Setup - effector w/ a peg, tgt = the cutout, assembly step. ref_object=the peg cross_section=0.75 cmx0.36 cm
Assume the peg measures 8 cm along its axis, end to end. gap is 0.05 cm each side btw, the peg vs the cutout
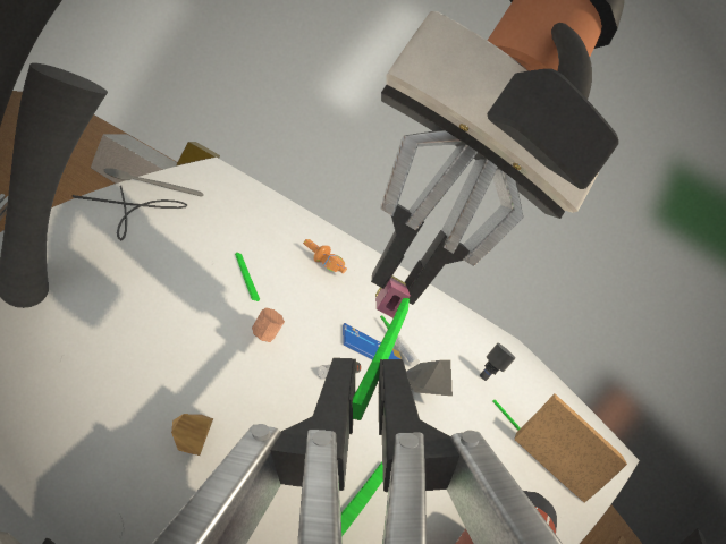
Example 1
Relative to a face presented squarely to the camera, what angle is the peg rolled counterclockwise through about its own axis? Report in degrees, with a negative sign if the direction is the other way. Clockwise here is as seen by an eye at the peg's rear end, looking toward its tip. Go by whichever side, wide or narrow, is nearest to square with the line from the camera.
18
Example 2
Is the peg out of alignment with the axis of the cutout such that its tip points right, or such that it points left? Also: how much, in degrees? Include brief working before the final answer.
Tip at (405, 304)
50 mm back along its center line: (381, 357)
If it were straight, that would be at (420, 351)
The difference has a component of 39.8 px left
At about 2.65 px/mm, that's 39.8 / 2.65 = 15.0 mm
Its rear end leans asin(15.0 / 50) = 17° that way, so its tip points right
Final answer: Right, 17 deg
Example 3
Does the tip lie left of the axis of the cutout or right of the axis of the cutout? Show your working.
Tip at (405, 304), cutout at (393, 302)
Gap along the axis ≈ 0.9 mm
Pushed straight in, it lands at (405, 303)
Its miss has a component of 11.4 px right
Scale that way ≈ 1.88 px/mm
Offset = 11.4 / 1.88 = 6.1 mm
Final answer: Right
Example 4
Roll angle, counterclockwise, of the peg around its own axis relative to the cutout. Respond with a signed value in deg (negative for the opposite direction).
29
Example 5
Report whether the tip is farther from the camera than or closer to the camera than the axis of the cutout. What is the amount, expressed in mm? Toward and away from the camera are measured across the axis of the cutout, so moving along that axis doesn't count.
Farther, 2.4 mm
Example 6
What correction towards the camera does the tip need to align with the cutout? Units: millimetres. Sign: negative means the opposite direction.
2.4
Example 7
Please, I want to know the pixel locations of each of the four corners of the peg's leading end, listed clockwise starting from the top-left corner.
(402, 297), (409, 298), (408, 311), (401, 310)
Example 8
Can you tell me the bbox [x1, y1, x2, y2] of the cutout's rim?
[385, 294, 401, 311]
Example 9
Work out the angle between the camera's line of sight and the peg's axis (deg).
27 deg
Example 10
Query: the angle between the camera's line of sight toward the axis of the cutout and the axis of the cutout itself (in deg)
21 deg
